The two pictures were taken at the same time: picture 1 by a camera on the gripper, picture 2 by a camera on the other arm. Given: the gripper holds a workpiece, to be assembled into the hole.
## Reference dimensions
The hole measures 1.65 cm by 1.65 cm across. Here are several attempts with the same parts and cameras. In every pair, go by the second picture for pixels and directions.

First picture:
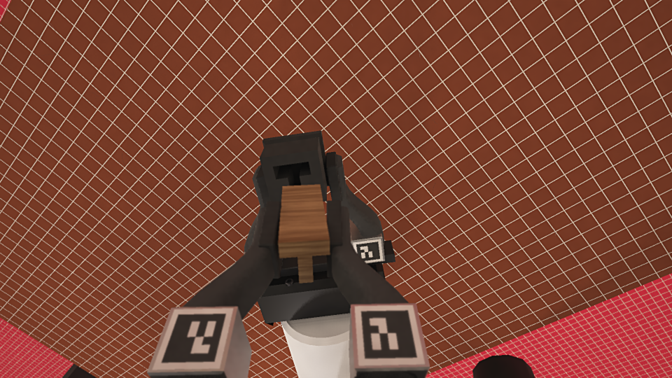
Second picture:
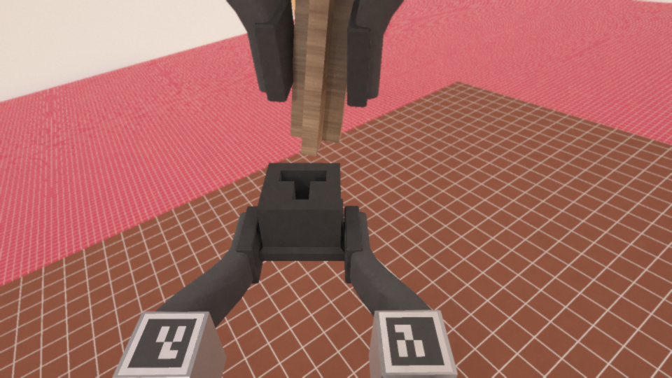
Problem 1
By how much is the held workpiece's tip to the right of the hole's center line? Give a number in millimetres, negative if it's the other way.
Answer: 4.3
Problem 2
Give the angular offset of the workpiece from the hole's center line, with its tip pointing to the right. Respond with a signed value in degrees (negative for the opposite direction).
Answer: -6
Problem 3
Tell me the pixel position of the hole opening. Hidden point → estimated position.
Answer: [301, 184]

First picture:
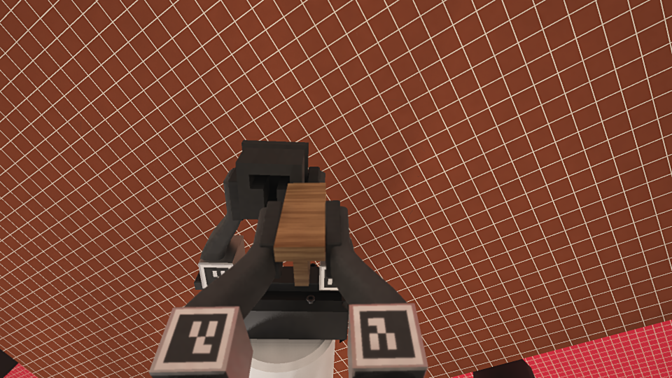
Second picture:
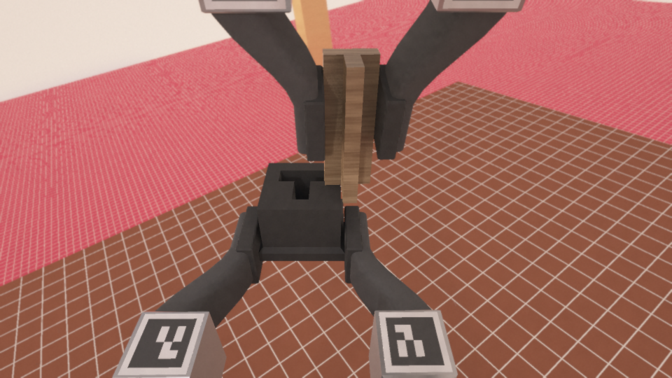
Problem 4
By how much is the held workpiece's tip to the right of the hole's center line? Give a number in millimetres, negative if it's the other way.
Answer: 15.6
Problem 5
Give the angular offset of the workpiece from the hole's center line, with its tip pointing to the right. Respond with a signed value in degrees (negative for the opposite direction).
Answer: 0
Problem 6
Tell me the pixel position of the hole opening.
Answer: [301, 184]

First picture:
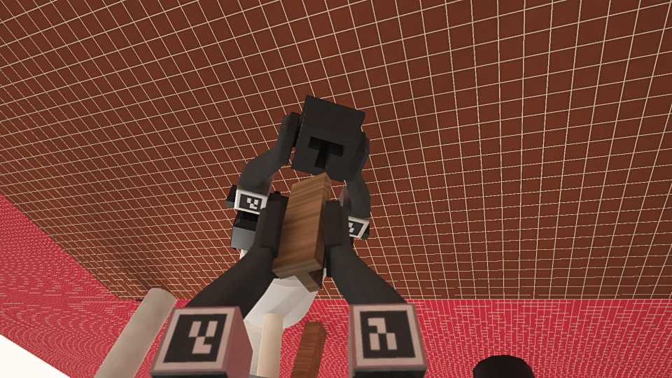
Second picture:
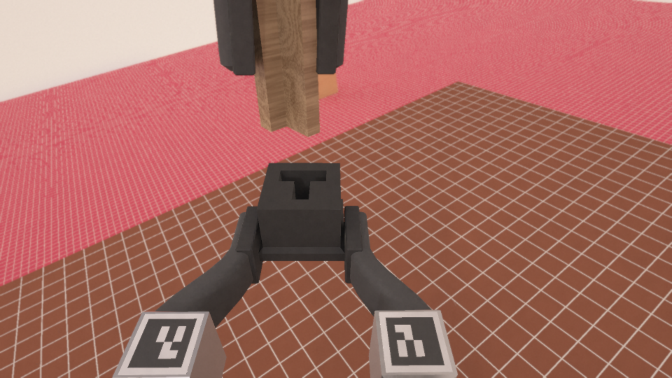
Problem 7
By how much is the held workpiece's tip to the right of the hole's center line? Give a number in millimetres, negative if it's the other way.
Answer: -0.3
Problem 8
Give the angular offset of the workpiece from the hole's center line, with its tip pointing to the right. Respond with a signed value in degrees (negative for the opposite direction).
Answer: 0
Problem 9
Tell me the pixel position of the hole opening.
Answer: [301, 184]
